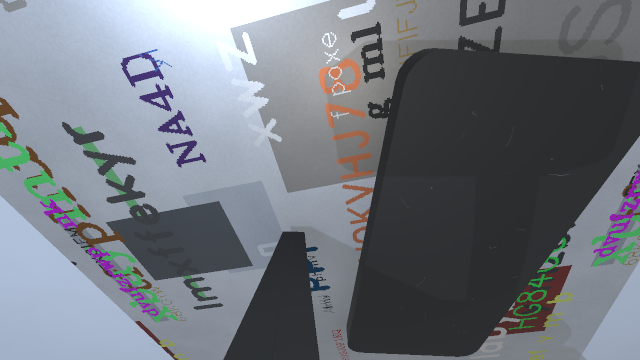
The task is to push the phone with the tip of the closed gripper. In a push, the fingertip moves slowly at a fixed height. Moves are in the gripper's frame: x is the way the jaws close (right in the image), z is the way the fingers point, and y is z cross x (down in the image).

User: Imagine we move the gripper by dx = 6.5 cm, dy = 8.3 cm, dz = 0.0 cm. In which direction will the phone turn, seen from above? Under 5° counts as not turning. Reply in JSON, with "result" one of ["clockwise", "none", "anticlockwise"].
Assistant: {"result": "anticlockwise"}
